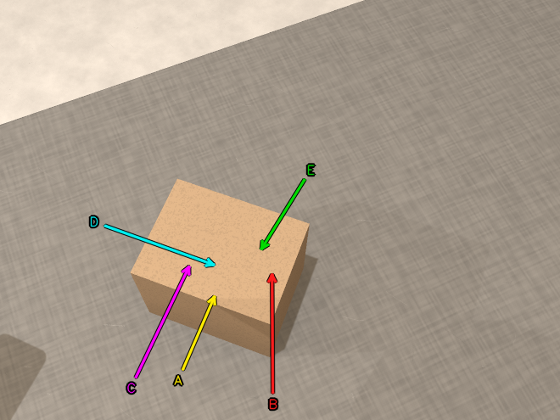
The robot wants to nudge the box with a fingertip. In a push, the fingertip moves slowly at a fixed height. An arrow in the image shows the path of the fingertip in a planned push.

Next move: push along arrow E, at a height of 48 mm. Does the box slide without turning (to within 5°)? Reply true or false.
false

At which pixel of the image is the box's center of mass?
(224, 270)

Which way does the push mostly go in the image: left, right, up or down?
down
